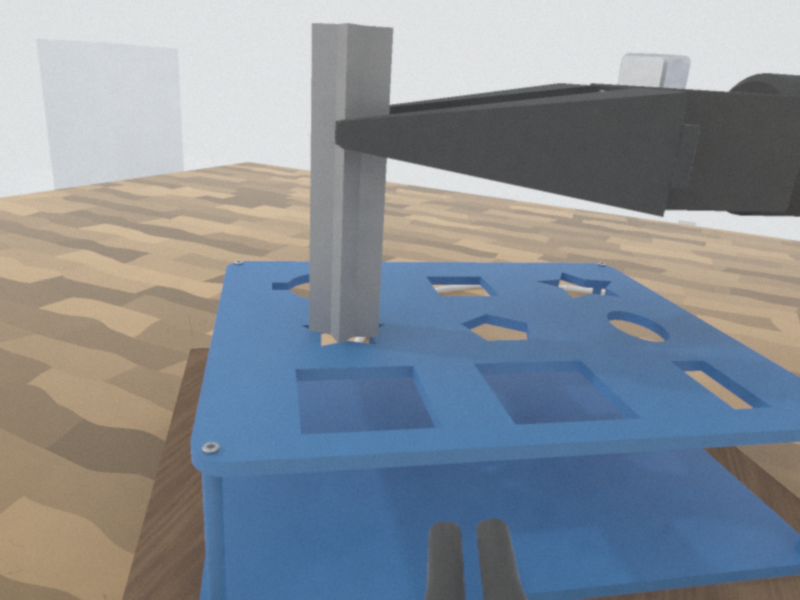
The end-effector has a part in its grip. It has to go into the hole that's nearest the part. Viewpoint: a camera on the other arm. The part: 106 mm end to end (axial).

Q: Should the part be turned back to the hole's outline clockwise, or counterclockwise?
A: clockwise
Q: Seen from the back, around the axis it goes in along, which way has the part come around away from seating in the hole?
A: Counterclockwise
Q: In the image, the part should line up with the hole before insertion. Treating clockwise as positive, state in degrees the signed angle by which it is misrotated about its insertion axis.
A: -20°
